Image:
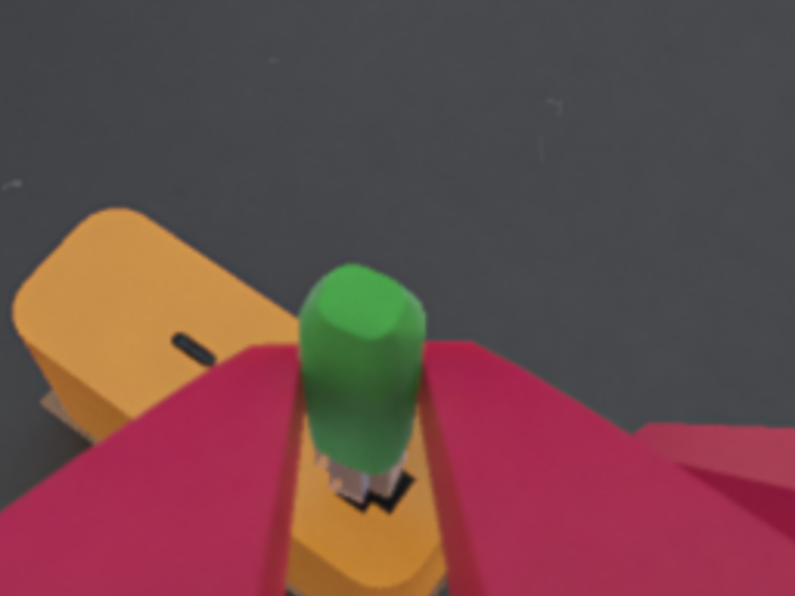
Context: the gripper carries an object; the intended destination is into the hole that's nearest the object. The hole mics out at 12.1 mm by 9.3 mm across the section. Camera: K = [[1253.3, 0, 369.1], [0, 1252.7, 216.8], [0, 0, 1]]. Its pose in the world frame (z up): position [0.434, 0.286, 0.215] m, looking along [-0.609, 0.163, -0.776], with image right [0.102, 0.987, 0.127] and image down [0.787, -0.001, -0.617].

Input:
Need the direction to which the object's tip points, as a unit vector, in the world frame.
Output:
[-0.16, 0.14, -0.98]
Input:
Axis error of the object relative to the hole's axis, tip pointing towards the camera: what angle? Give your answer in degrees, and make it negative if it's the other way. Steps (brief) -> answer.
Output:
Tip at [361, 462]
50 mm back along its center line: [361, 323]
If it were straight, that would be at [361, 323]
The difference has a component of 0.0 px nearer to the camera
At about 8.22 px/mm, that's 0.0 / 8.22 = 0.0 mm
Its back end leans asin(0.0 / 50) = 0° that way
Final answer: 0
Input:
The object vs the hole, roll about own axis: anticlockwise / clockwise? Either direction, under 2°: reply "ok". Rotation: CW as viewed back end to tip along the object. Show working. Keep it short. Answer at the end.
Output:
Across its tip, its midline runs from [325, 446] to [397, 478]
Matched to the hole, that would run from [329, 439] to [393, 484]
So it's rolled about 11° anticlockwise
Final answer: anticlockwise
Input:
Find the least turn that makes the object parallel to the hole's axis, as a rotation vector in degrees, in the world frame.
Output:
[0, 0, 0]
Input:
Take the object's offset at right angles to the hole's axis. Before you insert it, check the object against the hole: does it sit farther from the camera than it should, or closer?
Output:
Closer
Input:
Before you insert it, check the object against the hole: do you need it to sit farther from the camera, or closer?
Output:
Farther
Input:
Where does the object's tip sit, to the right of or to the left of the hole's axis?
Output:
left
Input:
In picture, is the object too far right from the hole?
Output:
No
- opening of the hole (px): [371, 474]
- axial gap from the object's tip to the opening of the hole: 8.5 mm
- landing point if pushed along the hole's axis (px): [361, 479]
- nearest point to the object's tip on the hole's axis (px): [371, 457]
